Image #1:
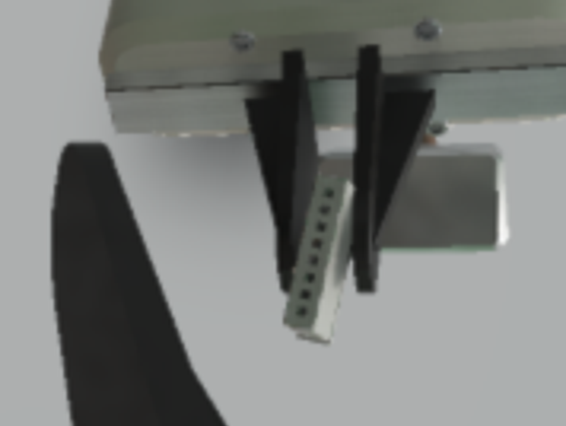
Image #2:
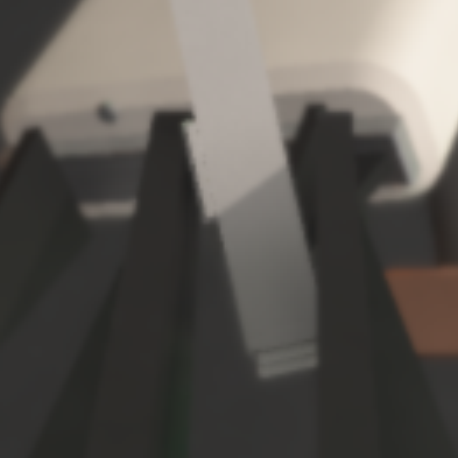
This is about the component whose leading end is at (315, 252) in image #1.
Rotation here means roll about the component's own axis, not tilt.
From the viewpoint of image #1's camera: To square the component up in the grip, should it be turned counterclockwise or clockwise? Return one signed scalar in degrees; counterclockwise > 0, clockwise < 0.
12.9
